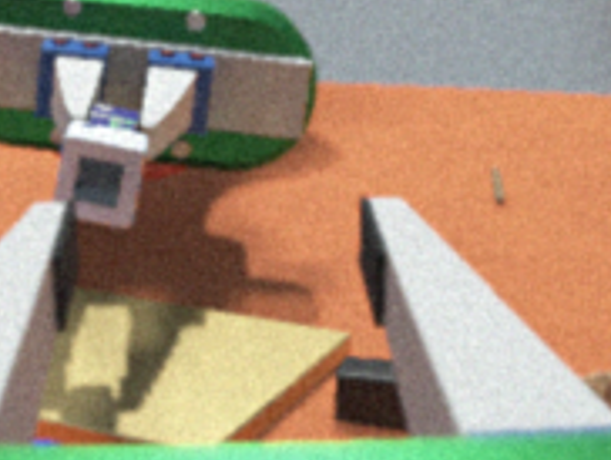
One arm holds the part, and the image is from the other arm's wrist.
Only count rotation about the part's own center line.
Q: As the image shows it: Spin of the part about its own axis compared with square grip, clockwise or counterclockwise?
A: Clockwise
